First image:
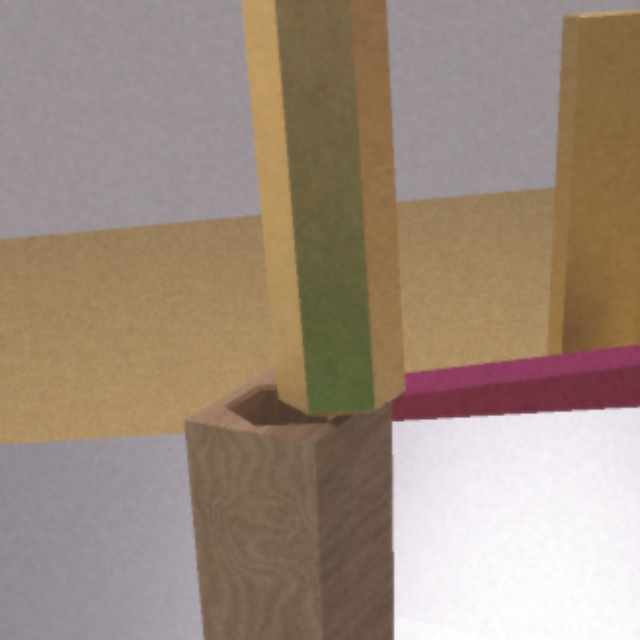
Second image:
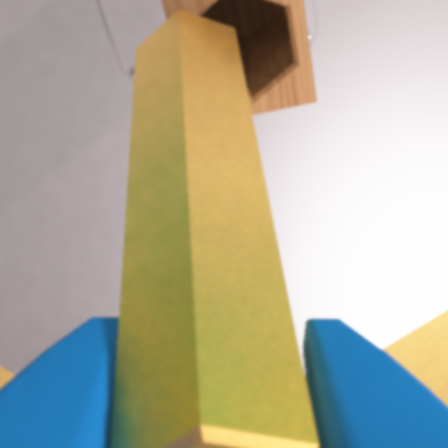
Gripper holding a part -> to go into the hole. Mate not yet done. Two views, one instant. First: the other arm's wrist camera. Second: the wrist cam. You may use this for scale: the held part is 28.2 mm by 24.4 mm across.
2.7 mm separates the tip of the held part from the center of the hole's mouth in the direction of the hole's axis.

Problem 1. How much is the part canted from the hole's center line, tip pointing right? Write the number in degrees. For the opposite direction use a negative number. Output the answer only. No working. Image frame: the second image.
-3
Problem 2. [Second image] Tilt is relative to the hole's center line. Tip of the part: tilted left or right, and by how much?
Left by 3°
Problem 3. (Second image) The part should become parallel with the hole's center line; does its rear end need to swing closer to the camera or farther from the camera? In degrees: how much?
0 degrees
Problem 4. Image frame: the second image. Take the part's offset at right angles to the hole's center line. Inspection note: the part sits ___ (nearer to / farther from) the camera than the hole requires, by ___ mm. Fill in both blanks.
Farther from, 3 mm
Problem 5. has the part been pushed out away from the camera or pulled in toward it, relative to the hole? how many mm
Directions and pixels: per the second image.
pushed out away from the camera, 3 mm
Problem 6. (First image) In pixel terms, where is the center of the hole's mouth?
(290, 403)
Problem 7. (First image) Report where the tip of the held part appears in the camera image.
(341, 399)
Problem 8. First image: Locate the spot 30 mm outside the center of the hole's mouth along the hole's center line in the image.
(284, 273)
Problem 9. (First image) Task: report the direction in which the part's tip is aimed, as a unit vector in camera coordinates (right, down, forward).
[0.09, 0.93, 0.36]
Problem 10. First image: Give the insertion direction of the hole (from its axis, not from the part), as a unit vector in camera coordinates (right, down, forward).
[0.05, 0.91, 0.40]
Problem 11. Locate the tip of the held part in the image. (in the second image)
(190, 64)
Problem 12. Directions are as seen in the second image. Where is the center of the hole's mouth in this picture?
(241, 47)
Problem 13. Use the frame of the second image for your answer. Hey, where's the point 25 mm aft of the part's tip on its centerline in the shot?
(194, 111)
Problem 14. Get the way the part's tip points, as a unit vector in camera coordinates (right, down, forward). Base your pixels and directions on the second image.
[-0.07, -0.68, 0.73]
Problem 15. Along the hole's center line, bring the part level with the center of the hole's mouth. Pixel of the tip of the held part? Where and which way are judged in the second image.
(191, 59)
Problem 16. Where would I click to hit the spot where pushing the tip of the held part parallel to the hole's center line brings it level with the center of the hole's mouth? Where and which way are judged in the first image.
(342, 410)
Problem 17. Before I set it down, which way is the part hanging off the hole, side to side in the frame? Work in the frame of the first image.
Right
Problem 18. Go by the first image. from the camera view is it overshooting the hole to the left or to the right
to the right
